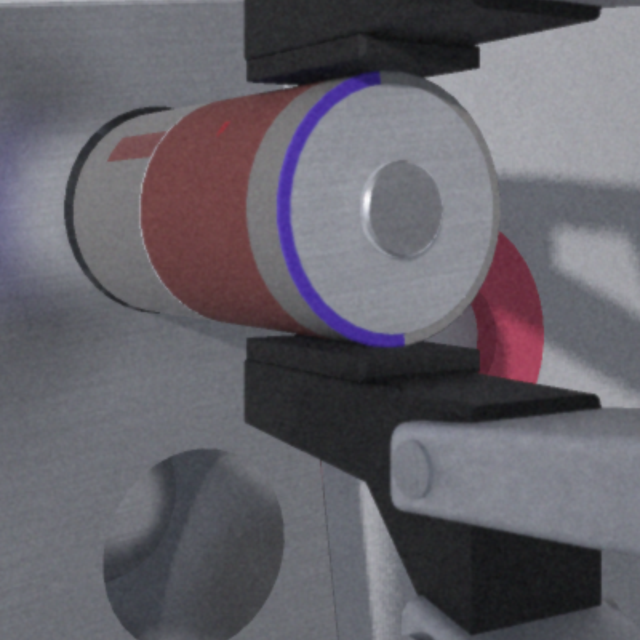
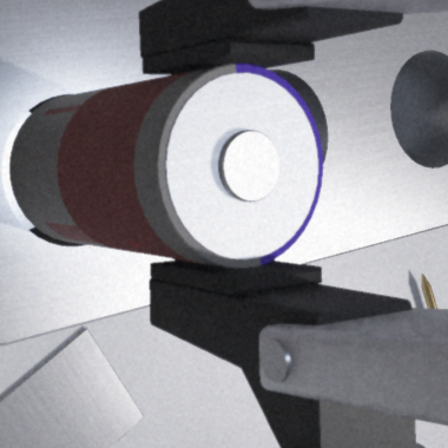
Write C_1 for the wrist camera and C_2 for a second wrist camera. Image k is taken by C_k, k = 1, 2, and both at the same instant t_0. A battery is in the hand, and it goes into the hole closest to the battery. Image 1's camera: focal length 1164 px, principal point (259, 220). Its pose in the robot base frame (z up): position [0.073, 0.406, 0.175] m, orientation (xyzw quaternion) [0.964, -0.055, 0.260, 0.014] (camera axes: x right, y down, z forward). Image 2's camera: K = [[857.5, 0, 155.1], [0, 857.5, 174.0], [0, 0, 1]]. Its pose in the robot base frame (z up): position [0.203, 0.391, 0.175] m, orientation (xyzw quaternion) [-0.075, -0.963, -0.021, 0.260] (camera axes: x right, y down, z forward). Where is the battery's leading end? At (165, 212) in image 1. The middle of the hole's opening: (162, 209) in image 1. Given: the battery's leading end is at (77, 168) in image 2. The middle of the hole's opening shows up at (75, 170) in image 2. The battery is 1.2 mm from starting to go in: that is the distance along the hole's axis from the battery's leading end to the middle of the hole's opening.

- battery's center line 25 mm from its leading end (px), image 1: (262, 210)
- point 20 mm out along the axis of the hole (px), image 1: (235, 208)
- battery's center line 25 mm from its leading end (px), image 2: (148, 167)
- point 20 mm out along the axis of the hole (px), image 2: (128, 170)
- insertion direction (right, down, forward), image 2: [-0.50, 0.00, 0.86]
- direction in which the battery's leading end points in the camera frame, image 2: [-0.50, 0.00, 0.86]
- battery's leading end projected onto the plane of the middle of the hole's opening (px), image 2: (75, 168)
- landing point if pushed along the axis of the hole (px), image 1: (161, 212)
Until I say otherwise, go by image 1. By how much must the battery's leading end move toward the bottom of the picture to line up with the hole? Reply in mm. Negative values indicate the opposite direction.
0
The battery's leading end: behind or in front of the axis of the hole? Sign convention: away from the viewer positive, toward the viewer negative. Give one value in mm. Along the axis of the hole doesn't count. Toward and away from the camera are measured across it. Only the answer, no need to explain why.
0
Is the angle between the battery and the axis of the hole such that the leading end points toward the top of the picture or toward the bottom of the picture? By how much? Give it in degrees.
0°
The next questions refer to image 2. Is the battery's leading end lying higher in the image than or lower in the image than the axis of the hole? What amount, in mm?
0 mm
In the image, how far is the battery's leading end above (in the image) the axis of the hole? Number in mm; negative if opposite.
0
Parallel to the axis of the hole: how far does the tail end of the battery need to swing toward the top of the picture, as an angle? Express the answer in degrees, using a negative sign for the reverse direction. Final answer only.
0
